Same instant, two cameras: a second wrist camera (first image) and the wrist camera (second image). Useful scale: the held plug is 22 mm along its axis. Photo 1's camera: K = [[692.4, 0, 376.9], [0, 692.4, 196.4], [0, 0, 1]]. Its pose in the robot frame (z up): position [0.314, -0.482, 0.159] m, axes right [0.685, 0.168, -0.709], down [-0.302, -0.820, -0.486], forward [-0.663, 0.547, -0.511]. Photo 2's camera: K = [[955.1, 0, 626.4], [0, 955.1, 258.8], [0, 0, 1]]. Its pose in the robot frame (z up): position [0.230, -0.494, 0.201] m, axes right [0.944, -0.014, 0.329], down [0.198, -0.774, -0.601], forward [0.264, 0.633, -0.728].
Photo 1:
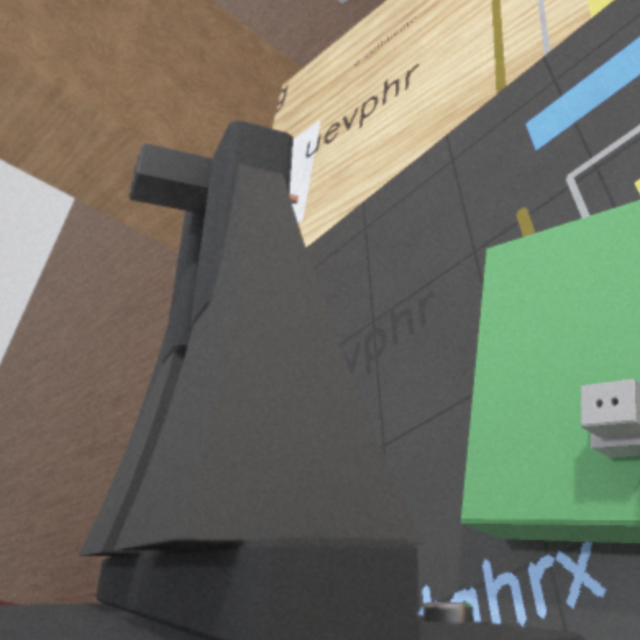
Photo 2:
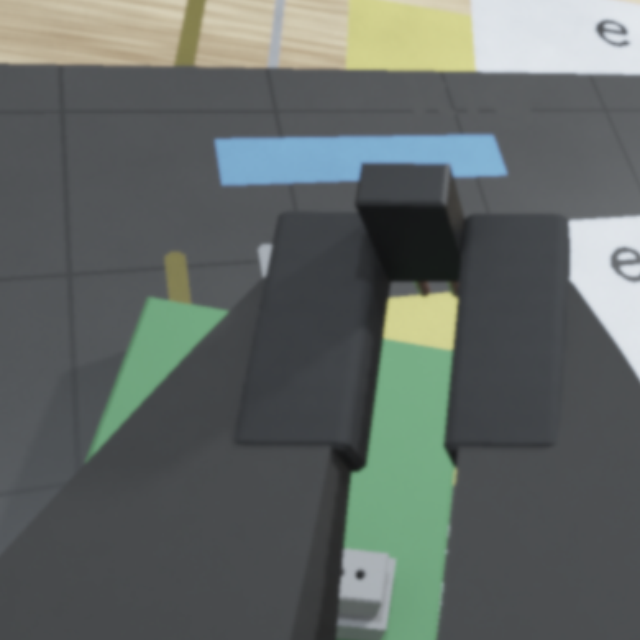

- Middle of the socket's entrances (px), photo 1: (606, 402)
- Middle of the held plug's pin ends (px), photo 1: (293, 204)
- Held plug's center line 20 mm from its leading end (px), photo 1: (150, 174)
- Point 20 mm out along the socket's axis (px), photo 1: (549, 367)
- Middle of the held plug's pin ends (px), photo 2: (440, 291)
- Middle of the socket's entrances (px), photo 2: (349, 573)
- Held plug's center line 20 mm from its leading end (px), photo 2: (406, 193)
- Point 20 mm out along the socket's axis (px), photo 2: (364, 527)
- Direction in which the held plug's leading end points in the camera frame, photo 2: [-0.02, 0.47, 0.88]
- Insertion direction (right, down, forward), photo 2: [-0.33, 0.60, 0.73]
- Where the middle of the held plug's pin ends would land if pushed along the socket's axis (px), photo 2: (350, 570)
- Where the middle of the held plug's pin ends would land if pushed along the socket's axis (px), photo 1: (606, 399)
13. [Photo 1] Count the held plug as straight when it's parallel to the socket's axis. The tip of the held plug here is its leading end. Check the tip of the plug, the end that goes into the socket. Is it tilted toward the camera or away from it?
Toward the camera
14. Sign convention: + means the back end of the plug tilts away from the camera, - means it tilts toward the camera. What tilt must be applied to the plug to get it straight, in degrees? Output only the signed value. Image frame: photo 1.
-9.0
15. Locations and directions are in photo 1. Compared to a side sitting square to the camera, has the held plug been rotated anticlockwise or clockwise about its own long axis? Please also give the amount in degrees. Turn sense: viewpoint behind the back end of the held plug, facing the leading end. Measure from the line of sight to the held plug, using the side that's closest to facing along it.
Anticlockwise, 28.5°
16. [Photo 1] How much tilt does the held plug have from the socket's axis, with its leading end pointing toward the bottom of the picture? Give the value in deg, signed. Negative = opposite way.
-19.4
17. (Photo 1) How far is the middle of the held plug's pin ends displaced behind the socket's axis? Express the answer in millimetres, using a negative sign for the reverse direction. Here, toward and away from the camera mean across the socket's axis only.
0
